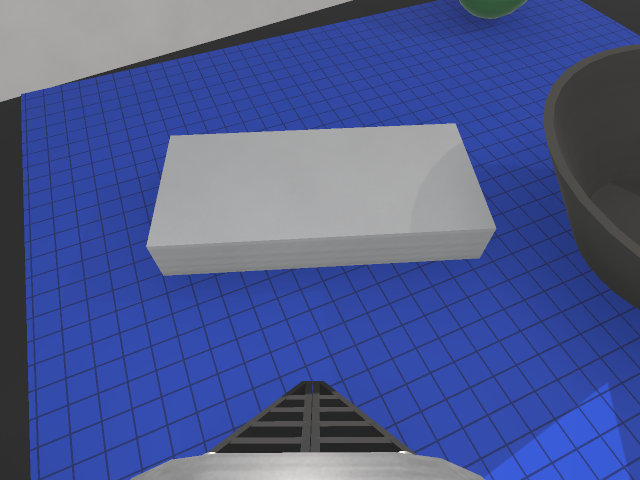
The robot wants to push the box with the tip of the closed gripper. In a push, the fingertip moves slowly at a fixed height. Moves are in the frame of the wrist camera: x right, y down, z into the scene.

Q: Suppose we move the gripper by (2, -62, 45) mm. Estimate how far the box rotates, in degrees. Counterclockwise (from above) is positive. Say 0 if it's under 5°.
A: 0

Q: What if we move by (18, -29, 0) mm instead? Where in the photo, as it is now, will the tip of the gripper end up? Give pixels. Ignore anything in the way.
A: (369, 294)
